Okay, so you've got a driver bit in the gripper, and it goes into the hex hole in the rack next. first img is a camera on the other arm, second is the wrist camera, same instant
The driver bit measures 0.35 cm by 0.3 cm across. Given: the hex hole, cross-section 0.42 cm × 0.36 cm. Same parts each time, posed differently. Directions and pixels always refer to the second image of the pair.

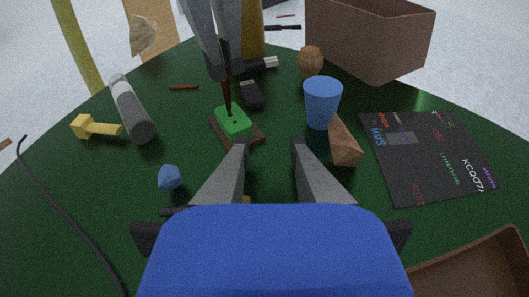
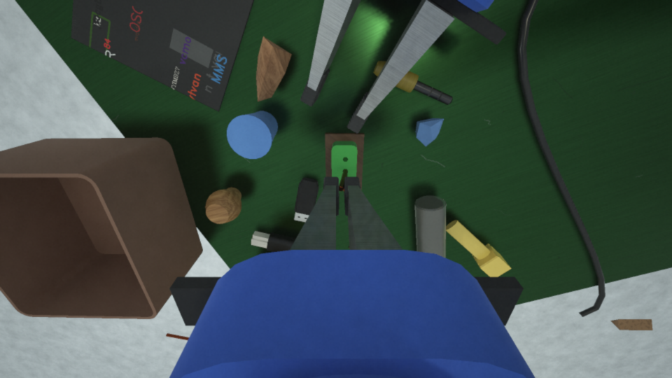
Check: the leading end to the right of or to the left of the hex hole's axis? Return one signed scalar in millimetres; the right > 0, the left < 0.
0.3

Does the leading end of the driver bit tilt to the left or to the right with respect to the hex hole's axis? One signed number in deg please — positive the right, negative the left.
5

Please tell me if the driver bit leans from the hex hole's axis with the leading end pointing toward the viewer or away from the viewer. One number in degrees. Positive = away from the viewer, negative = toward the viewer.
5

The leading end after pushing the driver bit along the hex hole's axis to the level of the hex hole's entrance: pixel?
(345,165)

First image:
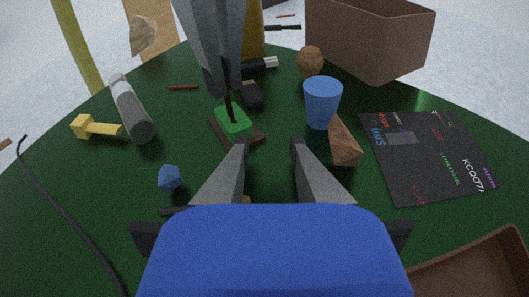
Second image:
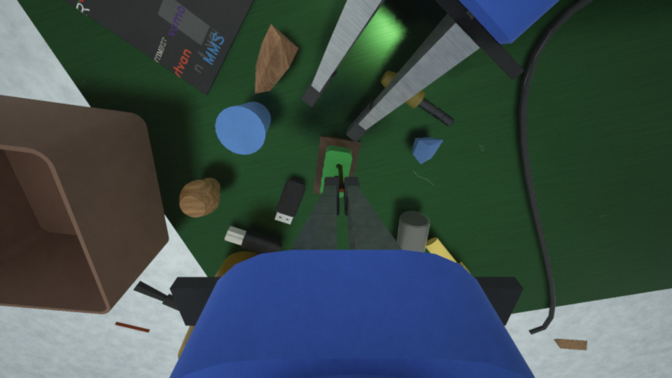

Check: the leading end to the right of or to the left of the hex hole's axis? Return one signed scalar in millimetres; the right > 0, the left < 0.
1.3

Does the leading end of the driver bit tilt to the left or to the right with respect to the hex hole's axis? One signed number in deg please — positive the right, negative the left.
0

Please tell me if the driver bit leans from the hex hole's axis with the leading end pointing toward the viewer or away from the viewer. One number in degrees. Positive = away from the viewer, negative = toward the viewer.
0

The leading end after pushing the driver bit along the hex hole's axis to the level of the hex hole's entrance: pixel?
(340,166)
